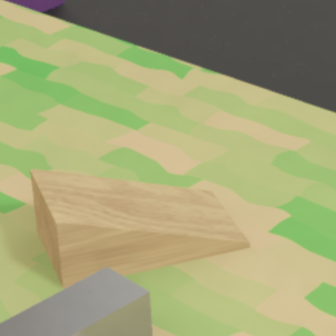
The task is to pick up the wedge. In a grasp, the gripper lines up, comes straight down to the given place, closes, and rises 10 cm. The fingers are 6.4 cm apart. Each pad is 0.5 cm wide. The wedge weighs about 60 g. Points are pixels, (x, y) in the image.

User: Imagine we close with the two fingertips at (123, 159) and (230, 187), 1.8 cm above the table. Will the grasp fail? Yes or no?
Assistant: Yes
